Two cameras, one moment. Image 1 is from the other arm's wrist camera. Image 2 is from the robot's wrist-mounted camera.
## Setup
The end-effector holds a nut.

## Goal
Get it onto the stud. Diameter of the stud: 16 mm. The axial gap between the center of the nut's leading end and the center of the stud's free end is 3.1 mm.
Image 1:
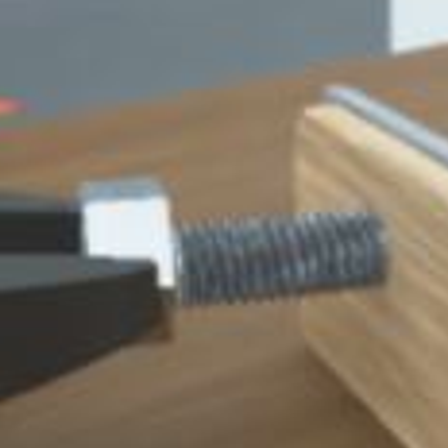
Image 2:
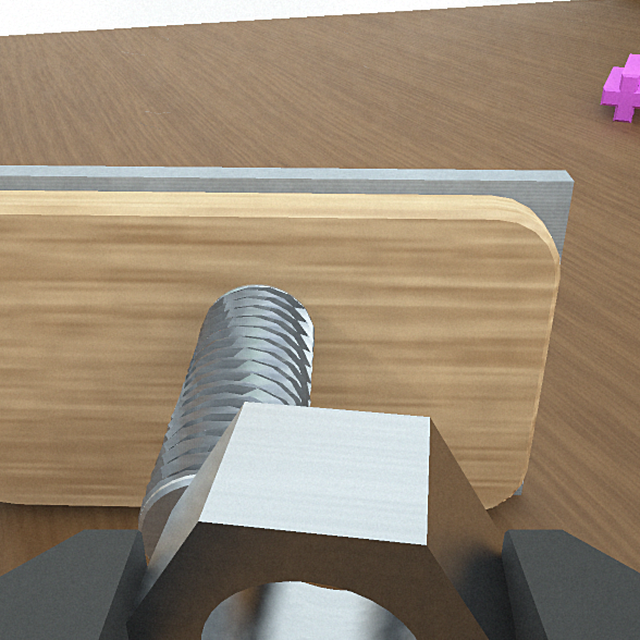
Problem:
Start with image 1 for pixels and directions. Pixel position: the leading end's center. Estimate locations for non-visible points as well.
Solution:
[164, 259]
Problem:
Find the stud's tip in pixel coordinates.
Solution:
[168, 269]
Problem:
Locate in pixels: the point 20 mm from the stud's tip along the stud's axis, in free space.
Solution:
[59, 280]
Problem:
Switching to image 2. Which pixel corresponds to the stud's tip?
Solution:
[217, 540]
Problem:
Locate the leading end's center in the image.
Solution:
[335, 525]
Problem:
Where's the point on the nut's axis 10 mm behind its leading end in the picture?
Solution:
[319, 620]
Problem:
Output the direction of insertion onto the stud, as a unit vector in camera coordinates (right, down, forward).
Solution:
[0.03, -0.49, 0.87]
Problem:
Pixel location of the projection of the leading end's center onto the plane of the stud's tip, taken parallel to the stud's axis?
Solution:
[335, 500]
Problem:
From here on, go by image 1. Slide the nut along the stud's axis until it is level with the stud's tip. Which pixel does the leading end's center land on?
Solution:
[182, 257]
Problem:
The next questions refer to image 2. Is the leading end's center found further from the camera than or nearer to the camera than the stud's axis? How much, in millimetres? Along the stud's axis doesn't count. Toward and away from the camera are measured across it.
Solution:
nearer, 6.7 mm
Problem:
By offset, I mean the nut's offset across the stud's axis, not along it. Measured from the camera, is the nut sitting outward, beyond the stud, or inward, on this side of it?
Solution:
Inward
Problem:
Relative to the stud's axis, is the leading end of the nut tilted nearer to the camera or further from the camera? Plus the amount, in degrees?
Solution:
nearer, 1°
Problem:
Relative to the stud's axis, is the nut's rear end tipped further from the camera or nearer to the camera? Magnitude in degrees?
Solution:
further, 1°
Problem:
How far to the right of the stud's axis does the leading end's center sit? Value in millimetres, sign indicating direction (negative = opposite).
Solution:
10.6
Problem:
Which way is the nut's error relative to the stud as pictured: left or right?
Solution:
Right
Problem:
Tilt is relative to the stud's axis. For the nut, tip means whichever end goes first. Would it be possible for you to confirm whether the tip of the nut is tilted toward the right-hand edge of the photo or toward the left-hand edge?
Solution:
It is tilted toward the right-hand edge.
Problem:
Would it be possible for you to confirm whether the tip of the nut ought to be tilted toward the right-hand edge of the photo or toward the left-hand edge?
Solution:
It ought to be tilted toward the left-hand edge.
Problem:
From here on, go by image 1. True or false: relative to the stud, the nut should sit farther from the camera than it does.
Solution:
True
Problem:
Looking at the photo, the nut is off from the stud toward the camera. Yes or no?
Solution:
Yes
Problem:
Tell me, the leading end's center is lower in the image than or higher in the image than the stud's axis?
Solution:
higher
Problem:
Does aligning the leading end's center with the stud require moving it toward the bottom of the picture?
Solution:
yes
